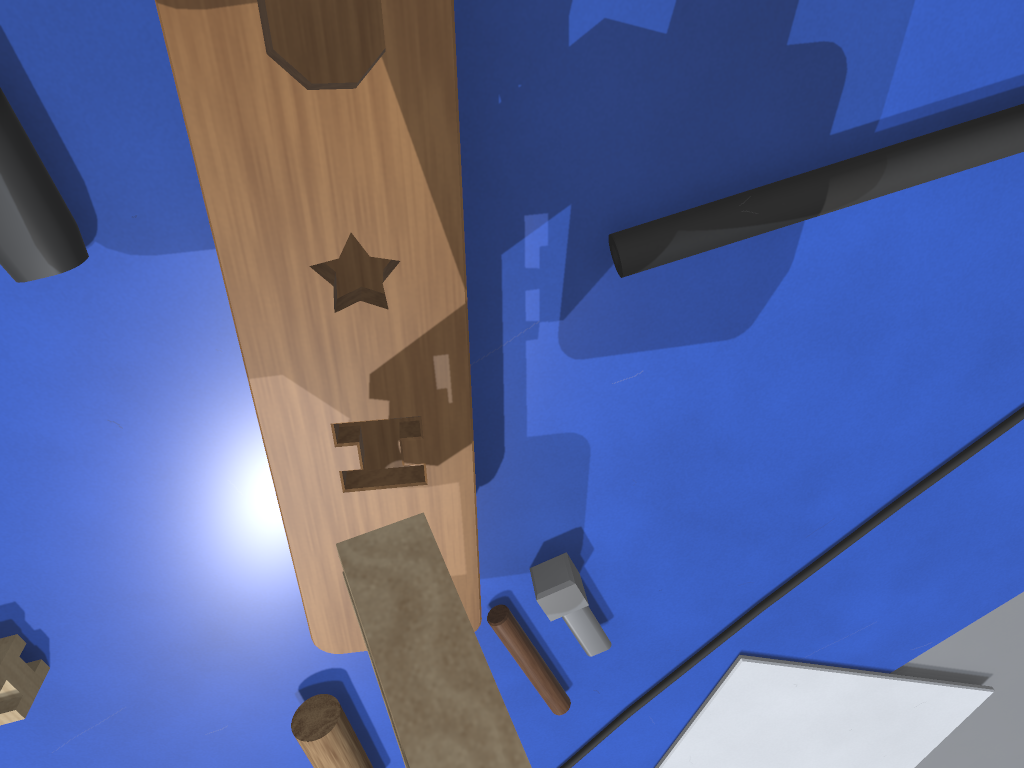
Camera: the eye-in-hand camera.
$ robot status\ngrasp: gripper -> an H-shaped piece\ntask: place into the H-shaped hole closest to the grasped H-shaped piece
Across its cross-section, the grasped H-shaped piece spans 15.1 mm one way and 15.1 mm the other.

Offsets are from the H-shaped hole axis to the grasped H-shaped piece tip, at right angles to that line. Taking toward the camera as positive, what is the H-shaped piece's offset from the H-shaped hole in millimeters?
-7 mm
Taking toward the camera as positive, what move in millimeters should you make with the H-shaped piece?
7 mm
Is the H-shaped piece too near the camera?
No
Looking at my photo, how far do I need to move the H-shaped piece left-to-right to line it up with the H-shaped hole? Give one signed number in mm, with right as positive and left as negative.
-1 mm
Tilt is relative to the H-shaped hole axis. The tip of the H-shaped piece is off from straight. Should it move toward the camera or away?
away
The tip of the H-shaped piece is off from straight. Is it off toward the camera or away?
toward
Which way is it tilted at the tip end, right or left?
left
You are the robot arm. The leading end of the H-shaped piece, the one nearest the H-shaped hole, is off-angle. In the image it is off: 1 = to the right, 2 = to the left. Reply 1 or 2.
2
